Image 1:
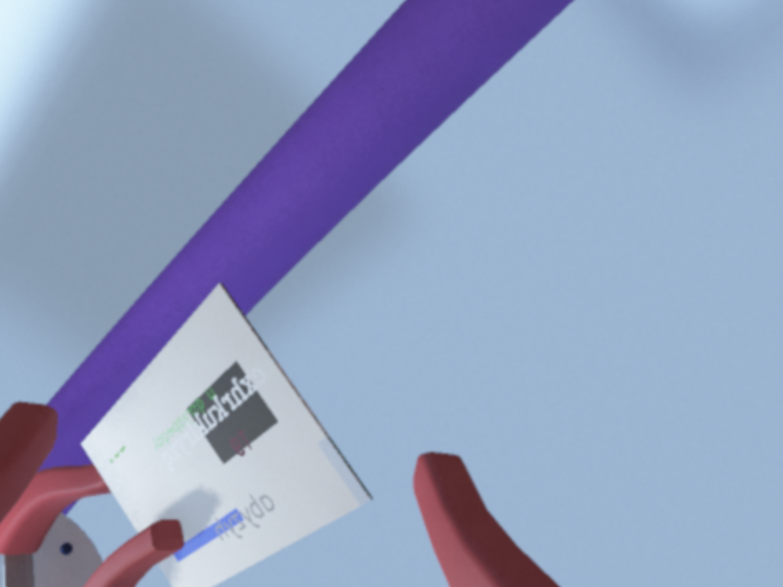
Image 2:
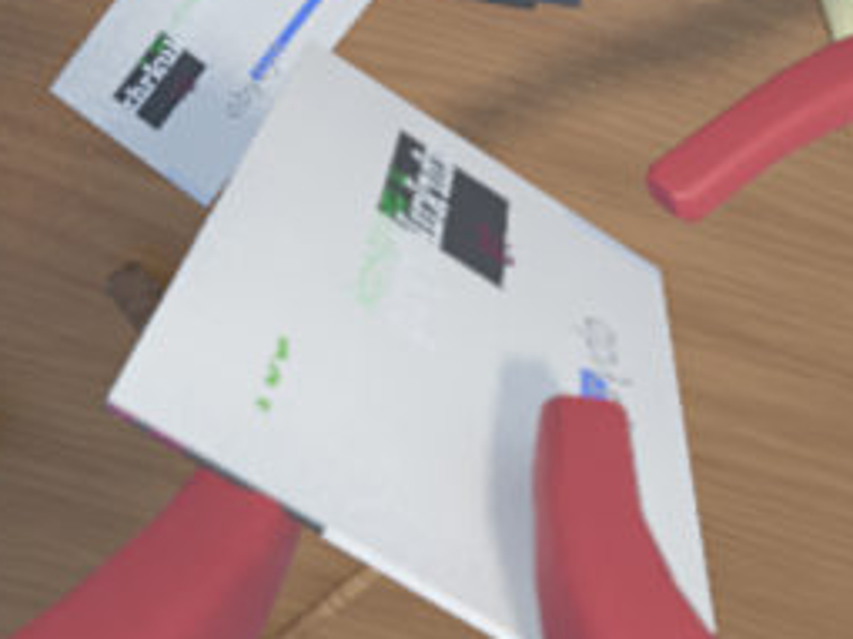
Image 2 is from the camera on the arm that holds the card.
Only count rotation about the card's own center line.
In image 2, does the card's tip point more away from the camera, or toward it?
away
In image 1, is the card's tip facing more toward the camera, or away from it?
toward
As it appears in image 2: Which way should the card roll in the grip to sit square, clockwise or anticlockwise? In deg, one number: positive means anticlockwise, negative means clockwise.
28
